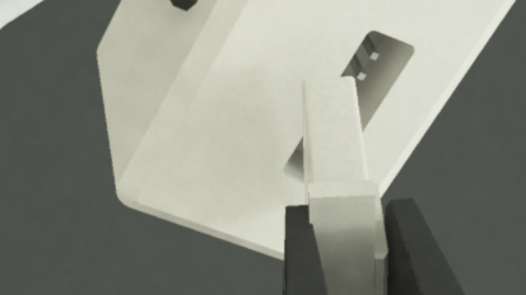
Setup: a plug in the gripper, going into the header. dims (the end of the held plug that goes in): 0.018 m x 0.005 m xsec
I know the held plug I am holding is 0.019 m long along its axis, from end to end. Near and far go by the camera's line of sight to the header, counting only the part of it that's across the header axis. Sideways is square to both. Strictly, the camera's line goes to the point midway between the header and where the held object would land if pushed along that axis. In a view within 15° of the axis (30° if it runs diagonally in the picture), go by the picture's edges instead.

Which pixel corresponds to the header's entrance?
[346, 113]

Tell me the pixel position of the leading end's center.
[328, 149]

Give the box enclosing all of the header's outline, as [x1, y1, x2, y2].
[278, 28, 417, 191]

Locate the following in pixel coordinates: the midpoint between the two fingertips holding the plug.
[342, 260]

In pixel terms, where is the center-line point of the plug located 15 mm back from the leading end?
[339, 250]

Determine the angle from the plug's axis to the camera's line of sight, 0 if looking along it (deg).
38°

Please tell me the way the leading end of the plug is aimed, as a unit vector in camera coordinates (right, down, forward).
[0.10, -0.65, 0.75]

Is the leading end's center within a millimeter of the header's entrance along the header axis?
no

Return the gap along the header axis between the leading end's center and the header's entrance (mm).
4.6 mm

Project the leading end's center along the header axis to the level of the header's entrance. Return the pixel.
[319, 126]

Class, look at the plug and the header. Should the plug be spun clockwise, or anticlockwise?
clockwise

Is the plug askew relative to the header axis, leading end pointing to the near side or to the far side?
near side

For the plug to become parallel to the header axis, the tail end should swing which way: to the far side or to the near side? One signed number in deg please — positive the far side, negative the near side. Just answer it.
-3

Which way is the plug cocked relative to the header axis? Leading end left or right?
right

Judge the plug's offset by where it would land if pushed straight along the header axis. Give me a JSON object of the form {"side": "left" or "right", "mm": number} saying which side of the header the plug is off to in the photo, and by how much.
{"side": "left", "mm": 3.0}
